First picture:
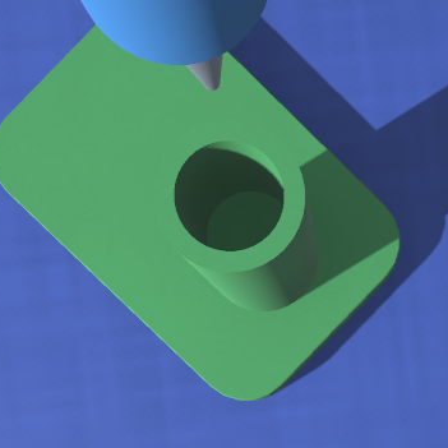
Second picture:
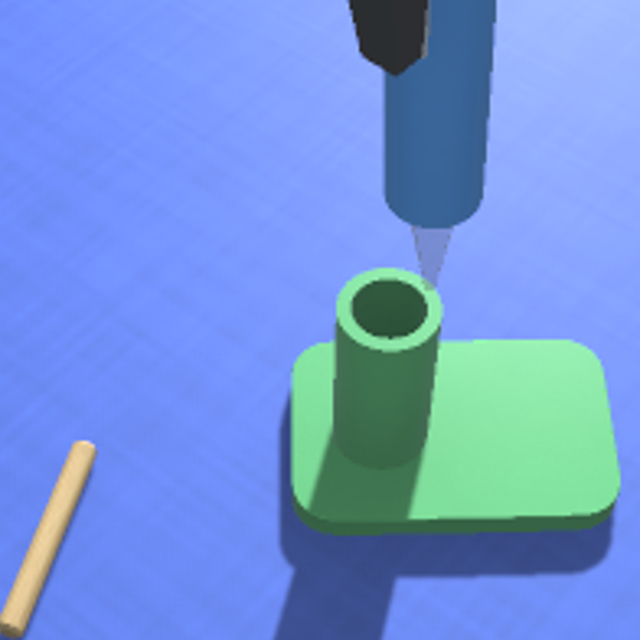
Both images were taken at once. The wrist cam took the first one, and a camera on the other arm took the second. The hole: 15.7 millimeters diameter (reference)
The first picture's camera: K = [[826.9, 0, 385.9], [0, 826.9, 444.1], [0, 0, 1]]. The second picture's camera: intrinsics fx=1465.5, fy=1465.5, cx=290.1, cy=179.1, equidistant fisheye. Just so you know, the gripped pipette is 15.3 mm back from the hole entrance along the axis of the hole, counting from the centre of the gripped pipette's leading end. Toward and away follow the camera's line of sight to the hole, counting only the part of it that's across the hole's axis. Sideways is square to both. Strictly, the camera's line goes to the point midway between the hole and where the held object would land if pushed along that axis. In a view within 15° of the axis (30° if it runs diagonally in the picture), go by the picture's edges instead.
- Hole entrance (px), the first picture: (229, 196)

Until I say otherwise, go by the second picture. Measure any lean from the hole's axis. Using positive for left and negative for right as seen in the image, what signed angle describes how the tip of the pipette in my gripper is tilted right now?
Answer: -2.2°
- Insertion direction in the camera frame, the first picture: [-0.04, -0.03, 1.00]

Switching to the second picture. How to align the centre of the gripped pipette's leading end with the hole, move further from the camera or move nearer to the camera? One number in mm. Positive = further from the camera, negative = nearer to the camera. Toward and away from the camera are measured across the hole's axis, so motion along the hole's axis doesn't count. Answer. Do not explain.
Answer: 6.4

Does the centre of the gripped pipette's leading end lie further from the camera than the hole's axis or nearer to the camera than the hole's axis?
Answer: Nearer
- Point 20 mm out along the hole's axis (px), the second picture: (394, 242)
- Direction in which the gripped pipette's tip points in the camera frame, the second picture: [0.05, 0.68, 0.73]

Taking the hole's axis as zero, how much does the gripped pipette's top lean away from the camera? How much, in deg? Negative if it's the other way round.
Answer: -1.4

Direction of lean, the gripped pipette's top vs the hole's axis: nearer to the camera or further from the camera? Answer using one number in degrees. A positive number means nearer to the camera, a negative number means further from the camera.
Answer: 1.4
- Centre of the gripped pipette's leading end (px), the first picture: (211, 82)
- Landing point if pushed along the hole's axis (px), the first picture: (230, 126)
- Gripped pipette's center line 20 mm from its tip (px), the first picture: (186, 4)

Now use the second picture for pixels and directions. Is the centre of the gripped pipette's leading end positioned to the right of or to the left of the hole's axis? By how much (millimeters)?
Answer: Right, 7.6 mm

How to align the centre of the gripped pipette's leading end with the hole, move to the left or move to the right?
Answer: Left
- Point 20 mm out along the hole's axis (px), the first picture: (203, 150)
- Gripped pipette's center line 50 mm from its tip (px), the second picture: (436, 99)
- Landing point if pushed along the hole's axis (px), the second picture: (424, 336)
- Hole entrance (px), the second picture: (389, 308)
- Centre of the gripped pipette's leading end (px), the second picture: (429, 287)

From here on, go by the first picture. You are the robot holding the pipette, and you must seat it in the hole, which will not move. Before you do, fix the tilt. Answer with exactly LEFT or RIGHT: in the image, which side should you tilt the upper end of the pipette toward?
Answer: LEFT

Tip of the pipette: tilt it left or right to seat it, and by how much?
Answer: Right by 1.9°
